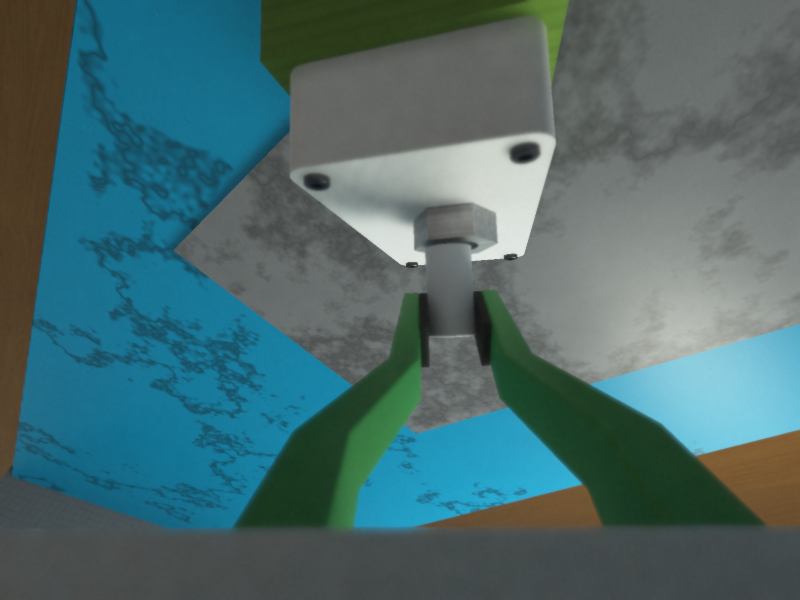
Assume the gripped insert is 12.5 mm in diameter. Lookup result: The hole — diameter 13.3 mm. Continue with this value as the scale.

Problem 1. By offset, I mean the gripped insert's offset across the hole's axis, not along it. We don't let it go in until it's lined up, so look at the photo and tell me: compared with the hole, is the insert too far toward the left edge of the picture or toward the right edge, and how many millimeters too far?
Toward the left edge, 2.0 mm
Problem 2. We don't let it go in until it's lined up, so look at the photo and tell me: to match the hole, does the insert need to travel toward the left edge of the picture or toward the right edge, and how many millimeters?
Toward the right edge, 2.0 mm
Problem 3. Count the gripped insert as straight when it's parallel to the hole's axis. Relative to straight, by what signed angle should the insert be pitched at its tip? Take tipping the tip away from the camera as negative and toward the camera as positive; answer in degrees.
-3.7°
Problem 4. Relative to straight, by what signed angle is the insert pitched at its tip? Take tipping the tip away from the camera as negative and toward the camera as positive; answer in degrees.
+3.7°
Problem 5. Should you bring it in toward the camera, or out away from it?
Out away from it
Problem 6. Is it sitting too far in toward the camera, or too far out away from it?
Too far in toward the camera
